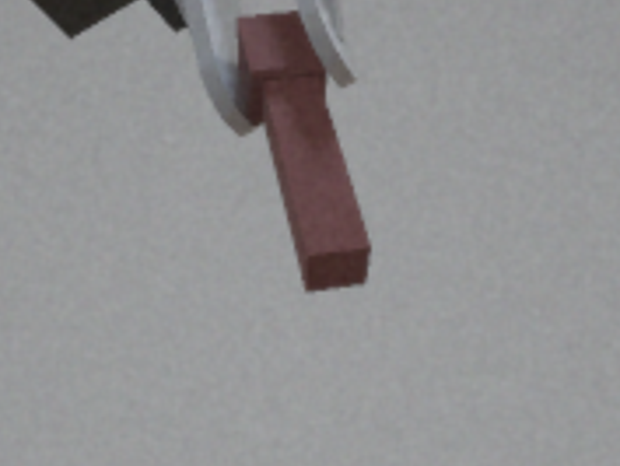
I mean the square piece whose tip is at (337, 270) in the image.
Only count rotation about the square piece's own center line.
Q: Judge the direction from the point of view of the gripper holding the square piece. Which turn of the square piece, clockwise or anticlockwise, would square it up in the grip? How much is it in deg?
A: Clockwise, 28 deg
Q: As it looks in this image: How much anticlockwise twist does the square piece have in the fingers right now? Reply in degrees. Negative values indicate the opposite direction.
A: -28
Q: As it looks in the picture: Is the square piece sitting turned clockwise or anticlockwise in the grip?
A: Clockwise
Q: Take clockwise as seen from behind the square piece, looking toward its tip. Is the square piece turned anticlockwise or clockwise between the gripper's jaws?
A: Anticlockwise
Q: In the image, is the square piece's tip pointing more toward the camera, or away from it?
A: Toward
